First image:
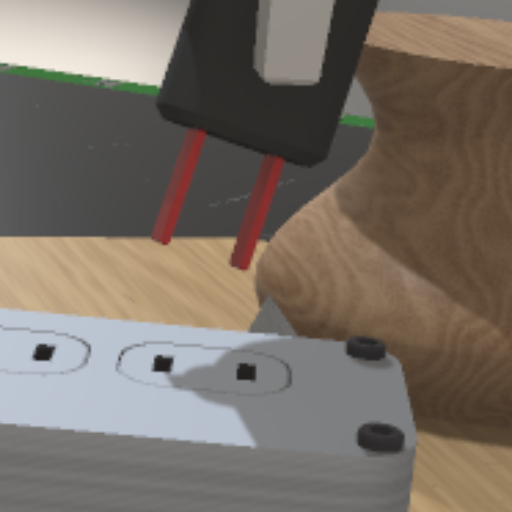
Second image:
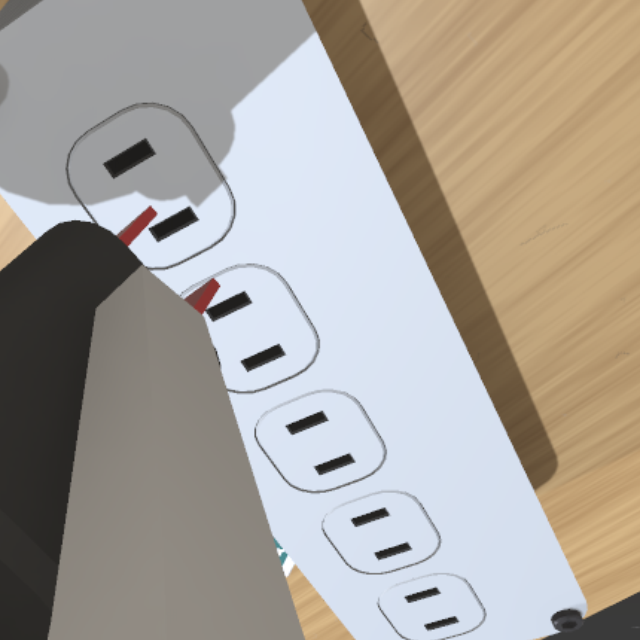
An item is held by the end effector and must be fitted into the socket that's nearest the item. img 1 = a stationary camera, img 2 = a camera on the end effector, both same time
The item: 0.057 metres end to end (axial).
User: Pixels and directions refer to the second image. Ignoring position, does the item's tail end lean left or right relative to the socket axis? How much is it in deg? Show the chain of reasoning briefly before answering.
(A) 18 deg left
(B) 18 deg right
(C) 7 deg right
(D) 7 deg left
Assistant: Tip at (170,257)
30 mm back along its center line: (76,377)
If it were straight, that would be at (164,402)
The difference has a component of 90.4 px left
At about 9.56 px/mm, that's 90.4 / 9.56 = 9.5 mm
Its tail end leans asin(9.5 / 30) = 18° that way, so its tip points right
Answer: A
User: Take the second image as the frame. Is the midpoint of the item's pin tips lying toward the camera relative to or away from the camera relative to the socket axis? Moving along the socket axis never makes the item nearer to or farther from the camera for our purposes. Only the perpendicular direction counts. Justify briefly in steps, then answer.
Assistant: The second image: tip at (170,257), socket at (151,192)
The first image: tip at (198,255), socket at (204,367)
Let g be the gap along the axis, d the offset away from the second image's camera, and s the offset to the right in the second image
s ≈ 3.3 mm
In the second image it looks 8.3 mm out along the axis: 0.43 g + 0.9 d - 0.03 s = 8.3
In the first image it looks 16.2 mm out along the axis: 0.95 g + 0.18 d - 0.25 s = 16.2
Solving: g = 17.8 mm, d = 0.8 mm
Answer: away
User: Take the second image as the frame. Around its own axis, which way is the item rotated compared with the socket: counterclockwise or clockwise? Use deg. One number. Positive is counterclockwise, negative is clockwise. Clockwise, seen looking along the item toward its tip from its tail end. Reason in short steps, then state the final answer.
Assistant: Across its tip, its midline runs from (135,217) to (205,296)
Matched to the socket, that would run from (145,211) to (195,301)
So it's rolled about 14° counterclockwise
Answer: +14
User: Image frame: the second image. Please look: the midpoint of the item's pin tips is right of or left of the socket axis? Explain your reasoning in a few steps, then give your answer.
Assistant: Tip at (170,257), socket at (151,192)
Gap along the axis ≈ 17.7 mm
Pushed straight in, it lands at (173,199)
Its miss has a component of 21.7 px right
Scale that way ≈ 6.51 px/mm
Offset = 21.7 / 6.51 = 3.3 mm
Answer: right
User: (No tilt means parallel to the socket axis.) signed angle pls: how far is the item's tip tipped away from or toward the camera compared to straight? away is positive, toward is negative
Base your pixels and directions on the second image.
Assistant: +3°
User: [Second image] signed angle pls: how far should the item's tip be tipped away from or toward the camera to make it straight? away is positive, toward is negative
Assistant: -3°
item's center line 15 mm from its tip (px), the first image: (230,160)
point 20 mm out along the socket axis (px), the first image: (218,239)
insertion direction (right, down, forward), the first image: [-0.11, 0.99, 0.10]
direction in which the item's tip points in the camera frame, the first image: [-0.31, 0.94, -0.15]
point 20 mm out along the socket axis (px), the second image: (145,258)
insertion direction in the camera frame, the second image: [0.05, -0.61, 0.79]
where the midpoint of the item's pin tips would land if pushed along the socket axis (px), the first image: (186,370)
